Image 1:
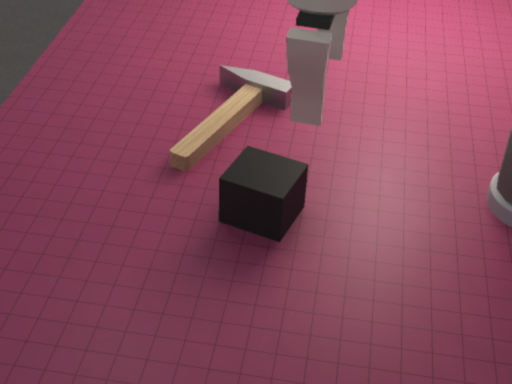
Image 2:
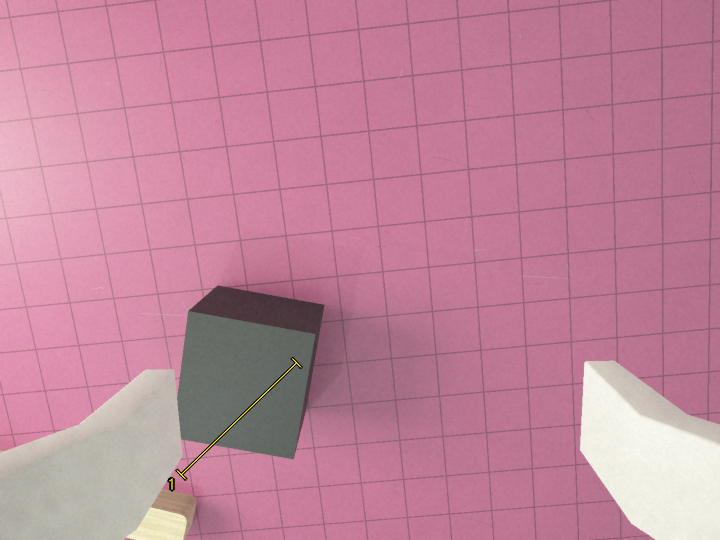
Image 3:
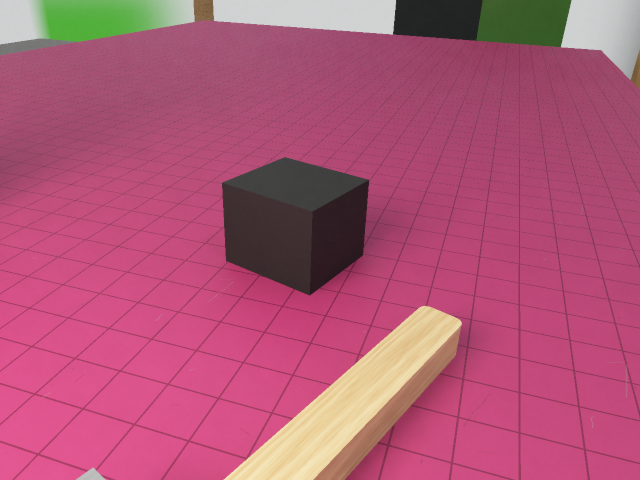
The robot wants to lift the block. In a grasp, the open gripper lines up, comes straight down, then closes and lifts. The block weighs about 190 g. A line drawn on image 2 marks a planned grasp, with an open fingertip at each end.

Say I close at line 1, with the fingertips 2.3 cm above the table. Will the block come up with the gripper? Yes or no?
No
